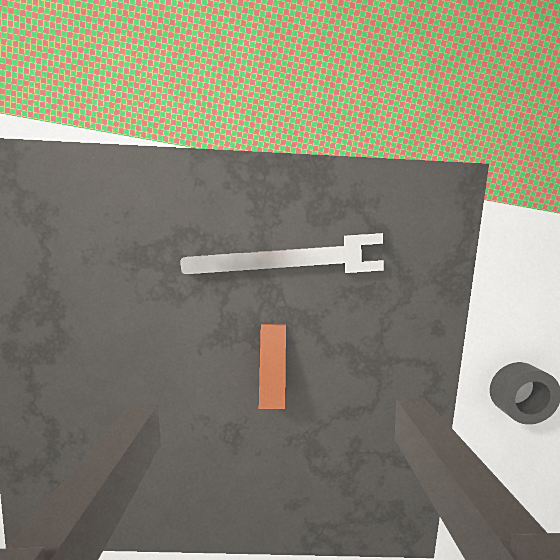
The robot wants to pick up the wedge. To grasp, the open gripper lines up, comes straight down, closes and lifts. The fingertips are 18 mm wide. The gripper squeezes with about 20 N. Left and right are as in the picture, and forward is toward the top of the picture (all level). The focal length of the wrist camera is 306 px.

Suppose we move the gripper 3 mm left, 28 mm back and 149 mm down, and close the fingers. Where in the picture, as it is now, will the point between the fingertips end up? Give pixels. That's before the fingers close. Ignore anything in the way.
(273, 351)

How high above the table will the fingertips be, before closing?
5 mm

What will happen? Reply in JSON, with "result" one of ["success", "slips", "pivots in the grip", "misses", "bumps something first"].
{"result": "success"}

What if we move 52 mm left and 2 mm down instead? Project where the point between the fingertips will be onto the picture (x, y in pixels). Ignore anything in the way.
(154, 419)

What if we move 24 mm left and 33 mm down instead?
(230, 382)

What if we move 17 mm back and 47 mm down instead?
(277, 399)

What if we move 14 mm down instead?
(277, 401)

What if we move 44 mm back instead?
(278, 513)

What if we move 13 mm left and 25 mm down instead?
(250, 390)

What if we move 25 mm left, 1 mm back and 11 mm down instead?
(223, 409)

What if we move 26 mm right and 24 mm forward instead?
(341, 366)
